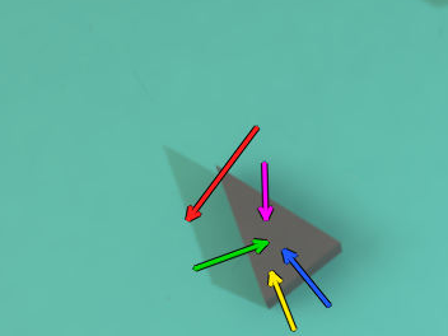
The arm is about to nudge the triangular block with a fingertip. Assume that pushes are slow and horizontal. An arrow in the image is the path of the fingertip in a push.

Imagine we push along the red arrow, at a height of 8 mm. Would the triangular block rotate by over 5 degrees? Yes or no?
Yes
